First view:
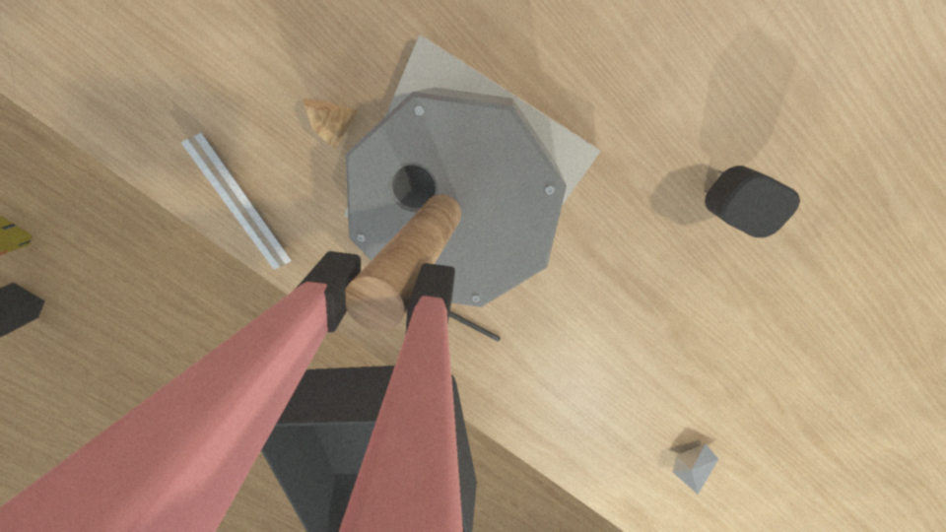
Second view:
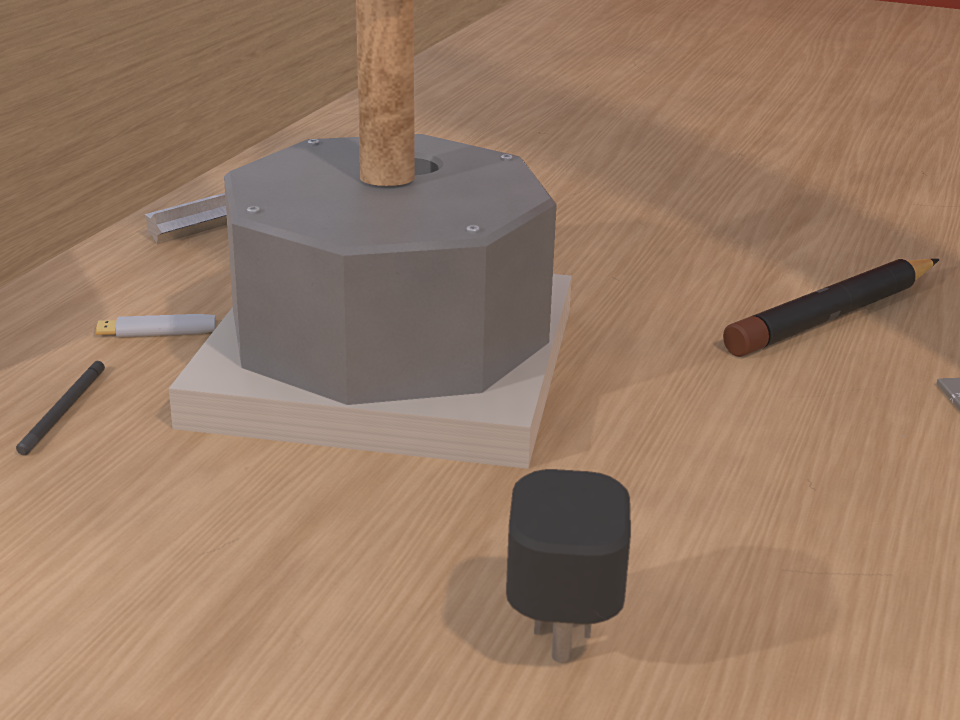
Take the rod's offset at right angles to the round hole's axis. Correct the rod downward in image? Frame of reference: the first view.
No

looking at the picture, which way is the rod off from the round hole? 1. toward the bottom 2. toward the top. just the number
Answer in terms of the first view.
1

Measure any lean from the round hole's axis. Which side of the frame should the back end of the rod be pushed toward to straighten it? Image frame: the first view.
Right

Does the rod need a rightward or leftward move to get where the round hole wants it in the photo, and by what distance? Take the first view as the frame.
Leftward, 14 mm

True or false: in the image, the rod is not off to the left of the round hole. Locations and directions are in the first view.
True

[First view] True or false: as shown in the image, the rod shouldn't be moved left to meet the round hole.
False
